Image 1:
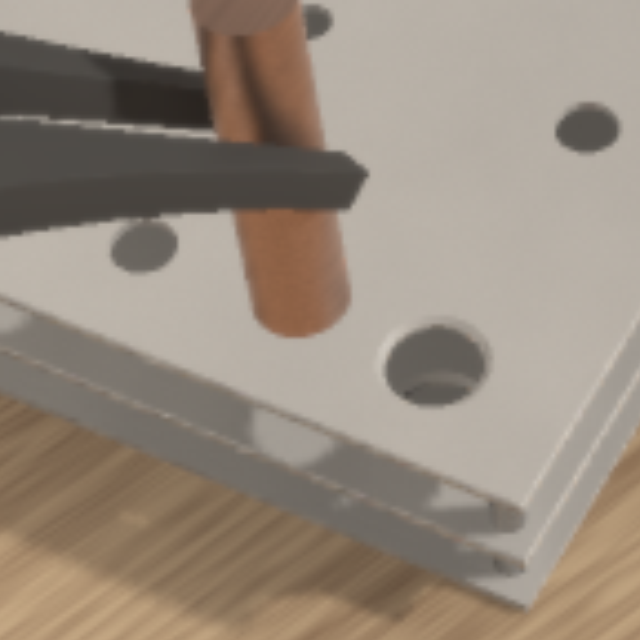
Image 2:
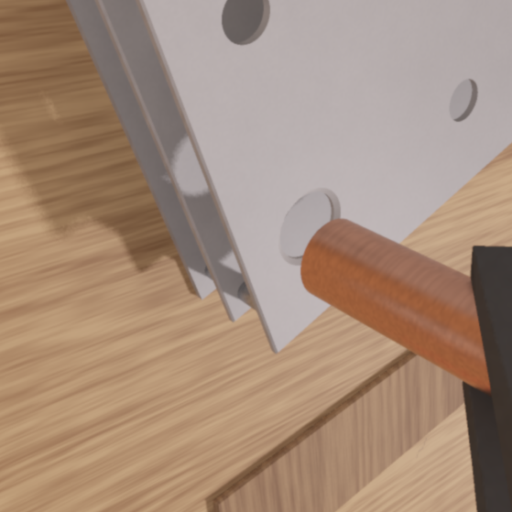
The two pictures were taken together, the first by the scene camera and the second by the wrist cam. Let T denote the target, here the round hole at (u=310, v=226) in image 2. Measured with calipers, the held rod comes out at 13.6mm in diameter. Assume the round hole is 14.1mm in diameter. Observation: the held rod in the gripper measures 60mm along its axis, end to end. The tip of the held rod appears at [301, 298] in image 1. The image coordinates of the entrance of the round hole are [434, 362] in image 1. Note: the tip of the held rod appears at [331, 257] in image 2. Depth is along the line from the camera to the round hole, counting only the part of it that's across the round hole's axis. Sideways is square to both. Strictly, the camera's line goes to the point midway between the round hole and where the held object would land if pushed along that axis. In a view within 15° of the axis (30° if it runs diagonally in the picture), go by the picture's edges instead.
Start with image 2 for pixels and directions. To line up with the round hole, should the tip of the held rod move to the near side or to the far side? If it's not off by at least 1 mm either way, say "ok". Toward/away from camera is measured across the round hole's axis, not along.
far side
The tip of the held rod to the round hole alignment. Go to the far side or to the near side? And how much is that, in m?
0.0170 m to the far side
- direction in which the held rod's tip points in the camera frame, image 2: [-0.70, -0.28, 0.65]
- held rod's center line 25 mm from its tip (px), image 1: [278, 179]
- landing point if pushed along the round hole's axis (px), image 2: [250, 209]
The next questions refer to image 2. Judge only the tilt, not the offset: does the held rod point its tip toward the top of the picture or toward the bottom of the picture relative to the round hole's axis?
down
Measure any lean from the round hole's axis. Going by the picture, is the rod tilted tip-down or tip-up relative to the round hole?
tip-down
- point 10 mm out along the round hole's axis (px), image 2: [346, 247]
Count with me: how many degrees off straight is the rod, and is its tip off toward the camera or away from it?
2.4 degrees, away from the camera.
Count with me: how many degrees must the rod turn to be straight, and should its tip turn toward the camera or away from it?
2.4 degrees, toward the camera.
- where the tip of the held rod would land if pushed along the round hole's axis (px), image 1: [312, 386]
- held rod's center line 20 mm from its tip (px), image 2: [423, 305]
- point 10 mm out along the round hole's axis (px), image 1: [430, 320]
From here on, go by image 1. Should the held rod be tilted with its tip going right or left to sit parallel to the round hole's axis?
left
